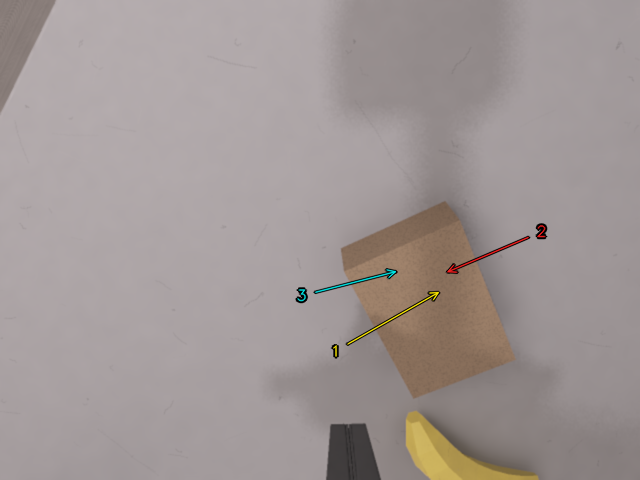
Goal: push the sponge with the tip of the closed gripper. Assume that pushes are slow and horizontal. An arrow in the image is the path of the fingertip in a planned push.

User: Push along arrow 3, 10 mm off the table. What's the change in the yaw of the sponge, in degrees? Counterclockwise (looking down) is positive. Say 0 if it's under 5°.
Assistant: -23
